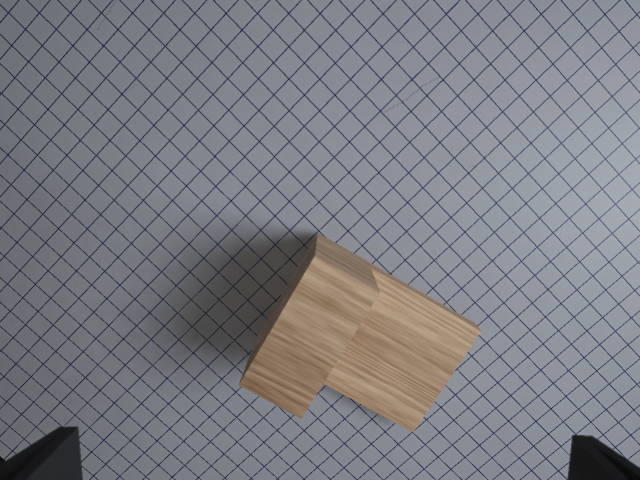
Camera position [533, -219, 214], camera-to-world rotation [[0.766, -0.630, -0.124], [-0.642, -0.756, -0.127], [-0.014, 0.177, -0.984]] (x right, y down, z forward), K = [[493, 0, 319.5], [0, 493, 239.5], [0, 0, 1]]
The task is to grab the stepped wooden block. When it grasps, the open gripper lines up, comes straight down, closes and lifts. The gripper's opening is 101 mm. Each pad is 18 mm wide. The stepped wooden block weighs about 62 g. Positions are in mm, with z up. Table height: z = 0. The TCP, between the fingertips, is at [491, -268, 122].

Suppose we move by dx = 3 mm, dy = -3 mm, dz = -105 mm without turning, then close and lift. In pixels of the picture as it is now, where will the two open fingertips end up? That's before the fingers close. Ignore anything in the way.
[214, 309] and [456, 313]

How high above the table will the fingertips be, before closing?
17 mm

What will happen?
It's held firmly, and lifts cleanly.

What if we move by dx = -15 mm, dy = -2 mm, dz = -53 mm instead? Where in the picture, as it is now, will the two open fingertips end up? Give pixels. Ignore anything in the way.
[134, 392] and [452, 397]

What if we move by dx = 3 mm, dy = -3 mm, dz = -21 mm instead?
[140, 414] and [545, 421]
